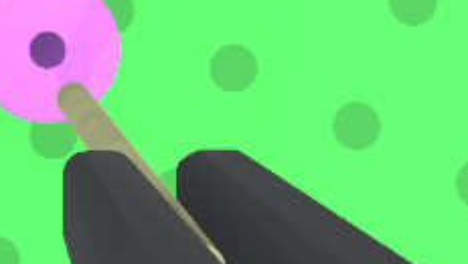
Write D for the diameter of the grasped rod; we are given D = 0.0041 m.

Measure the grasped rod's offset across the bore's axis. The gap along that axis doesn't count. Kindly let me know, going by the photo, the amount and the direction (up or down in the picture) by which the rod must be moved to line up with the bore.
Up, 5 mm

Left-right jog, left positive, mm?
2 mm

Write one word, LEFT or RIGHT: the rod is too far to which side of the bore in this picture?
RIGHT
